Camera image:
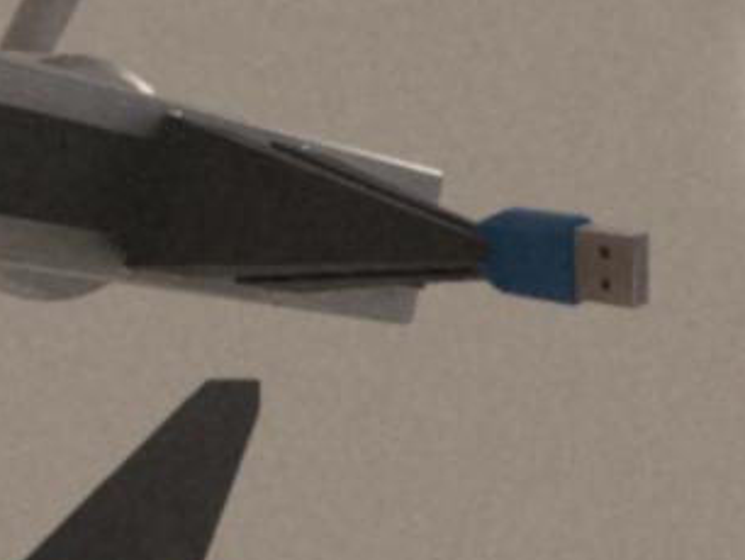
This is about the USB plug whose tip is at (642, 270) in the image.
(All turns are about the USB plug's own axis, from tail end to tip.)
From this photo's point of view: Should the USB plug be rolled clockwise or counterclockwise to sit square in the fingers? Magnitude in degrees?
Clockwise, 19 degrees
